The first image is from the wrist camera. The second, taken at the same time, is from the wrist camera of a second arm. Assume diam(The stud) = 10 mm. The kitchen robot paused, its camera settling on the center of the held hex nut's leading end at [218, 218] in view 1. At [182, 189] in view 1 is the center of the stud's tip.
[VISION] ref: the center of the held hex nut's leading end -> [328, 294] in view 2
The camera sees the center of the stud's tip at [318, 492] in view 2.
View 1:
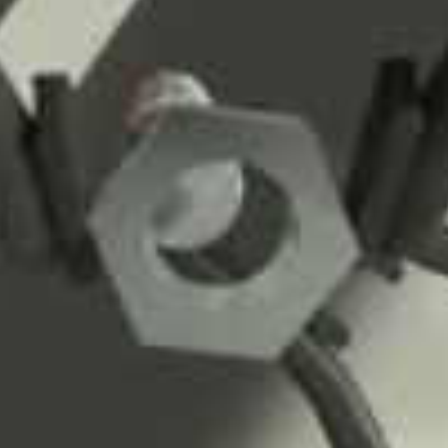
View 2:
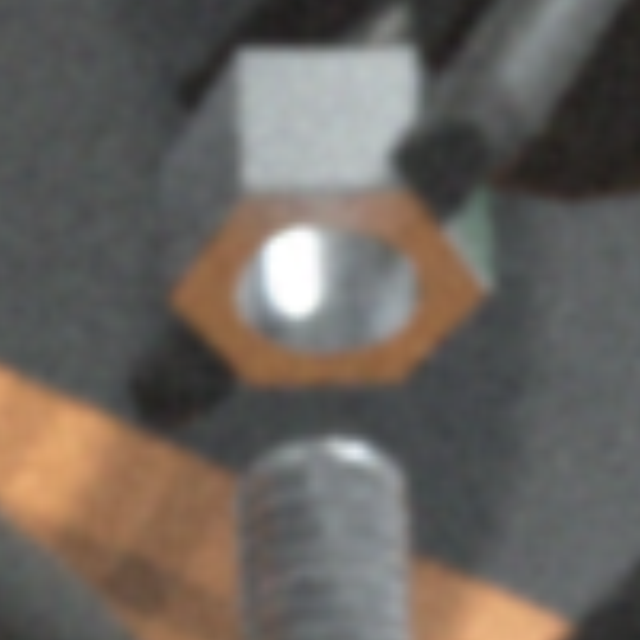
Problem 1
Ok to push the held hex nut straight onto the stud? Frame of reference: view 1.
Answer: No. Move the held hex nut 2.5 mm left and 0.8 mm toward the top of the picture. Then guide it straight on.
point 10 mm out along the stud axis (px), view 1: [184, 207]
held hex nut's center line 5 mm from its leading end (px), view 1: [221, 229]
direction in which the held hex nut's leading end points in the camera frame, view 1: [-0.03, -0.29, 0.96]
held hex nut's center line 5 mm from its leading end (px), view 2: [325, 217]
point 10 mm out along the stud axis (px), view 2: [312, 335]
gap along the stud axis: 10.8 mm
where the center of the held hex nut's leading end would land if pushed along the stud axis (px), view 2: [336, 467]
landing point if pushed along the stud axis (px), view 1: [212, 199]
